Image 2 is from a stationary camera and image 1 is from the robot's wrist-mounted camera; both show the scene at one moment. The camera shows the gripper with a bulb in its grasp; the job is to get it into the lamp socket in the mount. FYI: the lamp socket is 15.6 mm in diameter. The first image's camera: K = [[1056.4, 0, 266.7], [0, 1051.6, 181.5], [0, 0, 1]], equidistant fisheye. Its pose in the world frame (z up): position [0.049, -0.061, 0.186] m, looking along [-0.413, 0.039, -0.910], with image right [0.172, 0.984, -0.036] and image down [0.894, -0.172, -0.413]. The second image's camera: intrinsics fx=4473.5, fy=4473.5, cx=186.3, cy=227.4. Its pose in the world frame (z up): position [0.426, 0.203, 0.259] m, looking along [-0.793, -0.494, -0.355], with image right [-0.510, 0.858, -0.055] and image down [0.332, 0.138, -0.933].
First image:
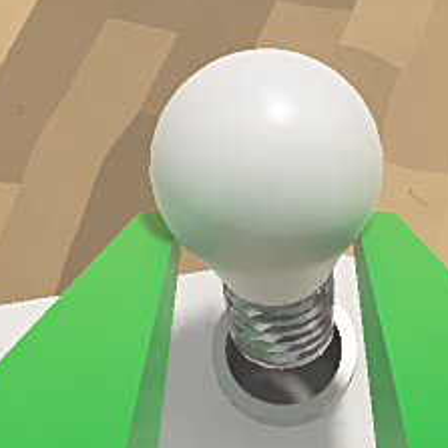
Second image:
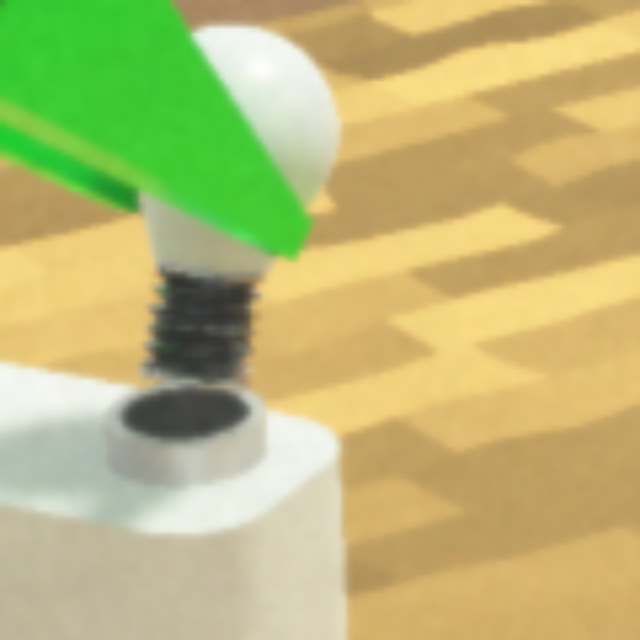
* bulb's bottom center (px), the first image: (283, 328)
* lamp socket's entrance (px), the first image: (283, 348)
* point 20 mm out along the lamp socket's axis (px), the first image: (280, 302)
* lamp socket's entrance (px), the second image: (184, 412)
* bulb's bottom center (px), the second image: (193, 382)
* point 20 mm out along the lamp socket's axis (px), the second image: (175, 256)
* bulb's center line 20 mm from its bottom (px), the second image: (218, 215)
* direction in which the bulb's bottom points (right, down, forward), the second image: [-0.15, 0.99, 0.07]
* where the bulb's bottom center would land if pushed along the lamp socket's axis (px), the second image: (194, 407)
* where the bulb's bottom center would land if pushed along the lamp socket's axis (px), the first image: (283, 335)
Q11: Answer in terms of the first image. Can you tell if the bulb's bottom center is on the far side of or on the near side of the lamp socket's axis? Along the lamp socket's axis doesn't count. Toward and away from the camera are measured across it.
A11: far side
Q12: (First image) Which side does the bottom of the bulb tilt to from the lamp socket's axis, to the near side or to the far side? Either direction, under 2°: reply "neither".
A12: near side
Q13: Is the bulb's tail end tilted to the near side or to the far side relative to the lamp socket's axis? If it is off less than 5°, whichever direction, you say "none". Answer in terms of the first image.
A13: far side
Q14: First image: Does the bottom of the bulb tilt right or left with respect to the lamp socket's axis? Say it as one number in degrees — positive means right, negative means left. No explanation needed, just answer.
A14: 1
